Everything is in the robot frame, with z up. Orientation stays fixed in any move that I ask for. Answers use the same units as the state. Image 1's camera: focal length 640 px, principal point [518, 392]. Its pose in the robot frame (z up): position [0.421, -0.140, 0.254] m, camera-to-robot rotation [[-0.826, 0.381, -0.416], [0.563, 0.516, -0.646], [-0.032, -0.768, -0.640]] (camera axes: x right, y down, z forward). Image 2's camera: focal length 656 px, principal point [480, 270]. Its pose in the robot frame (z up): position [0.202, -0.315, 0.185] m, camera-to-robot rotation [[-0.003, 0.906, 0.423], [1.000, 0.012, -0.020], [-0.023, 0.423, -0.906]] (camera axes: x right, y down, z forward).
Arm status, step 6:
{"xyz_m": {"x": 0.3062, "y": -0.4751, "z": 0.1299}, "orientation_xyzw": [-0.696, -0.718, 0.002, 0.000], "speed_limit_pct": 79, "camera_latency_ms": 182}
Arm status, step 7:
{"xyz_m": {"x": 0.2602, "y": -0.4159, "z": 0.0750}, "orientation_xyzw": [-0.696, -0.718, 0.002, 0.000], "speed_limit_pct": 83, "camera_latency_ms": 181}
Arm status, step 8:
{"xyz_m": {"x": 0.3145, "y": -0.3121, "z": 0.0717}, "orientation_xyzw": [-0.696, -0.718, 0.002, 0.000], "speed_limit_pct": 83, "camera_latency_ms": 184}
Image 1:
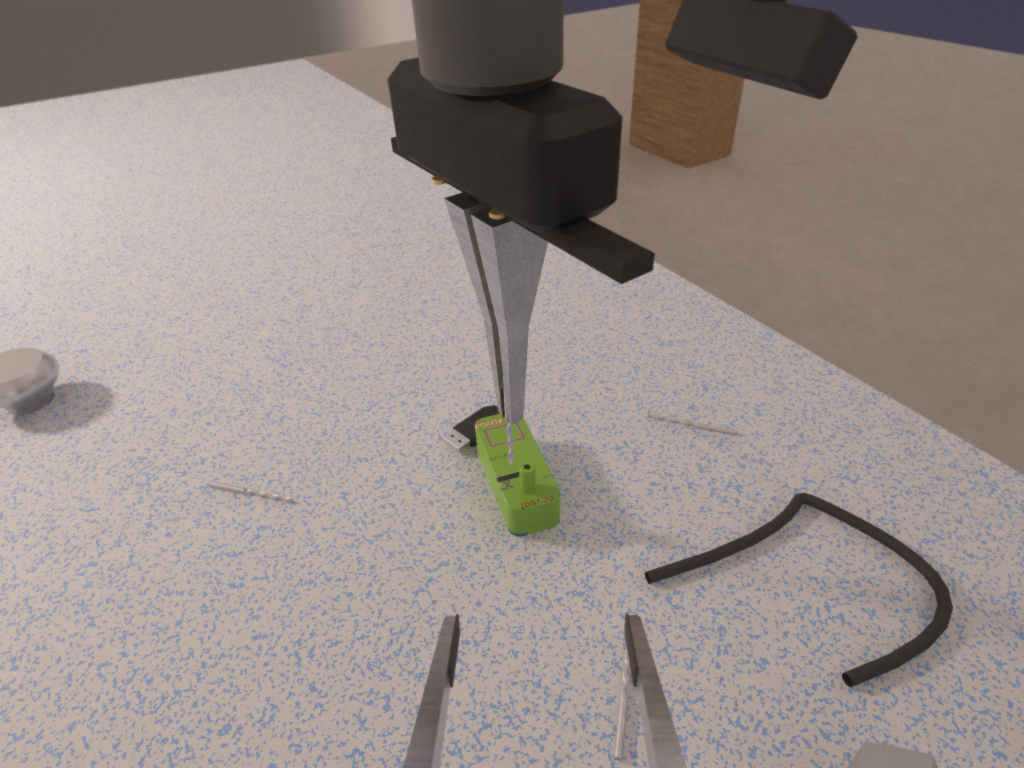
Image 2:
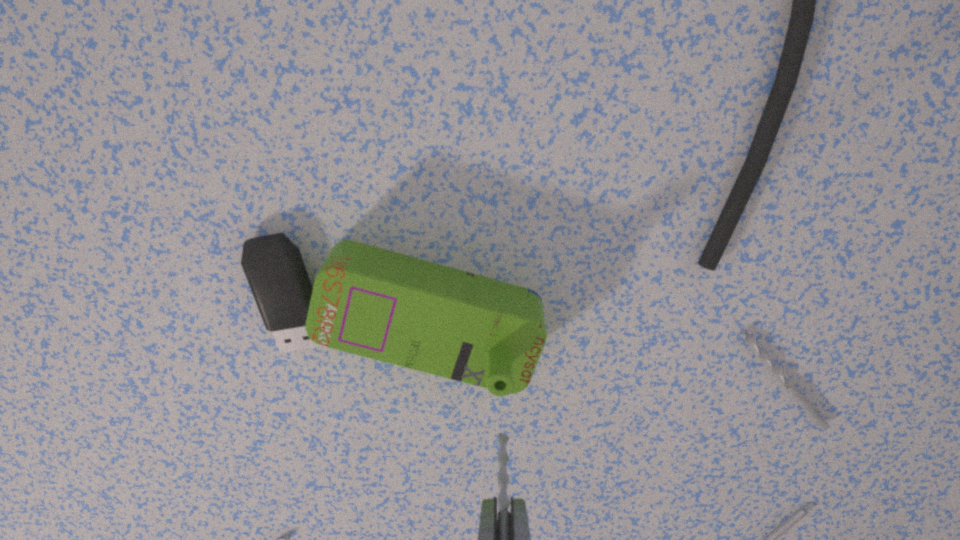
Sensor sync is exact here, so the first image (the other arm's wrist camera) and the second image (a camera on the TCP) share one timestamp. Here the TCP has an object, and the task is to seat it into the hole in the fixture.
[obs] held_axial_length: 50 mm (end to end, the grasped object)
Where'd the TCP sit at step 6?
{"x": 0.3062, "y": -0.4751, "z": 0.1299}

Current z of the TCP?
0.0717

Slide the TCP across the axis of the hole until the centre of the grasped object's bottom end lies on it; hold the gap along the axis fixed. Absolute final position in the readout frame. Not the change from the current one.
{"x": 0.3051, "y": -0.3130, "z": 0.0717}

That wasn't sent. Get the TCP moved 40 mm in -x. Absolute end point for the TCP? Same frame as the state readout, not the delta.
{"x": 0.2745, "y": -0.3121, "z": 0.0717}
